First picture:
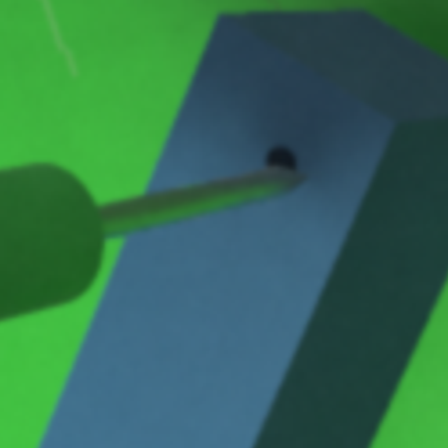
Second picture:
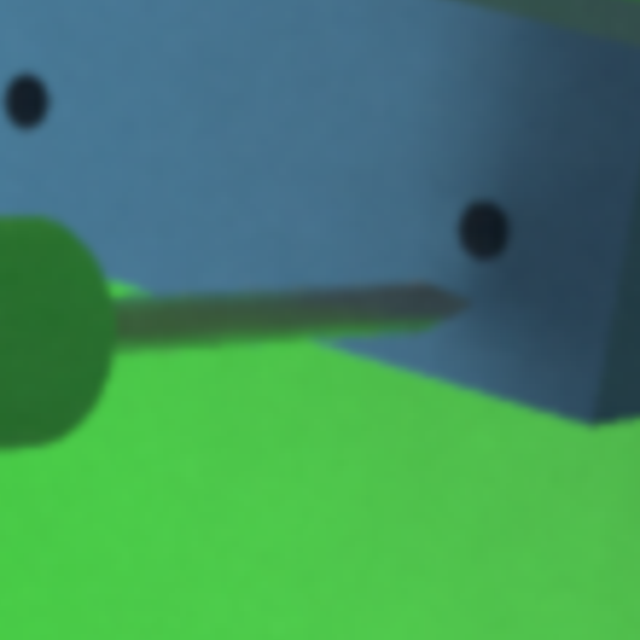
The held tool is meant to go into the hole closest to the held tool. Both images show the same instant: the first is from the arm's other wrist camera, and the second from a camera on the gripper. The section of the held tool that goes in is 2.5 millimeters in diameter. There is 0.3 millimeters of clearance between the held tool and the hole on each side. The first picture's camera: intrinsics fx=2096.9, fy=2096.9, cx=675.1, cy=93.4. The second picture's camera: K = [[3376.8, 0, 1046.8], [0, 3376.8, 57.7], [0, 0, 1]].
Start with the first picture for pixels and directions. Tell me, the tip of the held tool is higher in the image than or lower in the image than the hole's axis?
lower

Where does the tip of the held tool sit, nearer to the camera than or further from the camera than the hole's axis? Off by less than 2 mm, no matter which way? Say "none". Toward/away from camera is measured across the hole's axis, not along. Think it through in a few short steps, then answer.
The first picture: tip at (306, 176), hole at (280, 164)
The second picture: tip at (469, 303), hole at (483, 230)
Let g be the gap along the axis, d the offset away from the first picture's camera, and s the offset downward in the first picture
s ≈ 1.2 mm
In the first picture it looks -1.9 mm out along the axis: 0.57 g + 0.82 d - 0.01 s = -1.9
In the second picture it looks 3.5 mm across the axis (down is positive): -0.94 d + 0.34 s = 3.5
Solving: g = 1.4 mm, d = -3.3 mm
Answer: nearer

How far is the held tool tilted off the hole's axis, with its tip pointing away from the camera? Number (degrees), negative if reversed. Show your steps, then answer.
If it were straight, the held tool would be seen about 34° from end-on
It's seen about 36° from end-on
Its rear end leans 36 - 34 = 2° further from the camera, so its tip points nearer to the camera
Answer: -2

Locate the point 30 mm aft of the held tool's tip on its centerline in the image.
(41, 235)

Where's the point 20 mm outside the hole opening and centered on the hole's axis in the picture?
(121, 186)

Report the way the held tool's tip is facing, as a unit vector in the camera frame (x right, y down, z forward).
[0.43, -0.10, 0.90]

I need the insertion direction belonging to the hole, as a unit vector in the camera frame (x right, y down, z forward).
[0.40, -0.05, 0.91]

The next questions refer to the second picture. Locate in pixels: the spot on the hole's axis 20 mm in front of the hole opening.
(224, 247)

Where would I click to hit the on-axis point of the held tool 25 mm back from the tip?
(104, 326)

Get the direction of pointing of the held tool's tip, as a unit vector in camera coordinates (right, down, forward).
[0.47, 0.03, 0.88]

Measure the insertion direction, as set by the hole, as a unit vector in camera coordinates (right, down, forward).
[0.42, 0.01, 0.91]

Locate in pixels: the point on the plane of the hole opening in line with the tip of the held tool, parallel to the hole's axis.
(486, 301)

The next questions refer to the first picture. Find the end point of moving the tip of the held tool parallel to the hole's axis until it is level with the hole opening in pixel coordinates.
(317, 174)
